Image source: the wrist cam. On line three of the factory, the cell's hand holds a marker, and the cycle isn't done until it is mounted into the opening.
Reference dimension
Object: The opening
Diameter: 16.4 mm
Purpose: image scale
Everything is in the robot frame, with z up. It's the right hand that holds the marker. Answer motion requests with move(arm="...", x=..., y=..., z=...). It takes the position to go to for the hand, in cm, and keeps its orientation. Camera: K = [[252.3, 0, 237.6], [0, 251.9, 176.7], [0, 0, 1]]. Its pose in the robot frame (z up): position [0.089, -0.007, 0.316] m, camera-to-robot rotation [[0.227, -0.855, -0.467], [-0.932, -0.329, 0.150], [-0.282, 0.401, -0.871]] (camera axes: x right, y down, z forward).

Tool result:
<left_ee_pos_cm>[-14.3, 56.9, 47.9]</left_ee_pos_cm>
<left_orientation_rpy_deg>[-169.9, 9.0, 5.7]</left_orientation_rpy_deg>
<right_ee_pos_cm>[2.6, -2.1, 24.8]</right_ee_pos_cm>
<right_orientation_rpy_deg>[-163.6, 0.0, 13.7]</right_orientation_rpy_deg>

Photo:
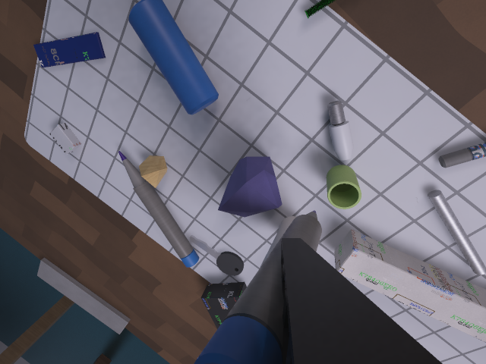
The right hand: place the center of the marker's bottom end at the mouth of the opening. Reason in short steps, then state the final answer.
Now at [2.6, -2.1, 24.8]
Move by [1.3, -1.3, -0.7]
x: 2.6 + 1.3 = 3.9
y: -2.1 - 1.3 = -3.4
z: 24.8 - 0.7 = 24.1
Answer: move(arm="right", x=3.9, y=-3.4, z=24.1)
